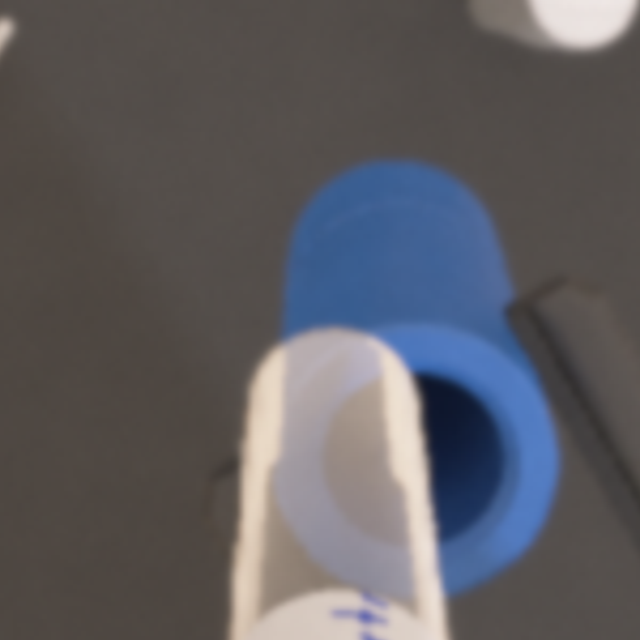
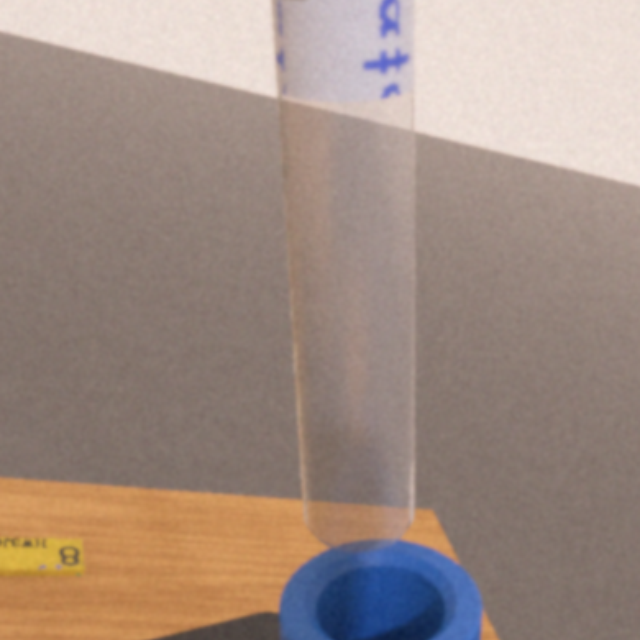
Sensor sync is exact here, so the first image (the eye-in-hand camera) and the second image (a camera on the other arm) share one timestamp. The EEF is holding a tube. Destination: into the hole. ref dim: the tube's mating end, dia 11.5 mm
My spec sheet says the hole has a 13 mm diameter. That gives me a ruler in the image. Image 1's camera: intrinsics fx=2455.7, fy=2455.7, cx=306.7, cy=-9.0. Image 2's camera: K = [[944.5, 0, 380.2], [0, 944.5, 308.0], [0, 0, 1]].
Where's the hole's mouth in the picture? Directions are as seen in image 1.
(414, 464)
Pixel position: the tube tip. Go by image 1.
(333, 405)
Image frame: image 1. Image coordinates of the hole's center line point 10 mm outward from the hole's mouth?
(418, 510)
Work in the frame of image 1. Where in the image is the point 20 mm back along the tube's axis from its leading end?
(335, 513)
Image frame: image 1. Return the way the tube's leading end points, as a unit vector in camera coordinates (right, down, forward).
[0.00, -0.16, 0.99]
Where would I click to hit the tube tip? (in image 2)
(359, 519)
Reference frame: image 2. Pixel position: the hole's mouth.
(380, 599)
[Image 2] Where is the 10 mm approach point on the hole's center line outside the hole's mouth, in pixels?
(380, 515)
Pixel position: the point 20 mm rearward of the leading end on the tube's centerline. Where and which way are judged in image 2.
(354, 351)
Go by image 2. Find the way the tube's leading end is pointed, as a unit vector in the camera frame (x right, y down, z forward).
[0.01, 0.90, 0.44]
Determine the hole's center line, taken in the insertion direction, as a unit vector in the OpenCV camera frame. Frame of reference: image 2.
[0.00, 0.92, 0.40]
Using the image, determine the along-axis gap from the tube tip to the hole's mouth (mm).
4.0
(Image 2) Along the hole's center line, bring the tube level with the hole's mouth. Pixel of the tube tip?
(359, 551)
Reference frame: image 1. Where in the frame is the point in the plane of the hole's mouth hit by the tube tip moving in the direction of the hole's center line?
(333, 389)
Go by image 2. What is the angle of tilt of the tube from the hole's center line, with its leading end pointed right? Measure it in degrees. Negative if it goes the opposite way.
0.9
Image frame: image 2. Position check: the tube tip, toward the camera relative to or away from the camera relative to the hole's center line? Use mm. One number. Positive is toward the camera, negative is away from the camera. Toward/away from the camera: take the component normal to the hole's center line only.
-7.5
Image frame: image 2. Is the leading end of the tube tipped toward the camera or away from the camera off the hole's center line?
away
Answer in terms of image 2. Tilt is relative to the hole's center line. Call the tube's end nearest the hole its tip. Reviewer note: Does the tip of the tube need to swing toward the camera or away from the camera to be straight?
The tip needs to swing 2.5° toward the camera.
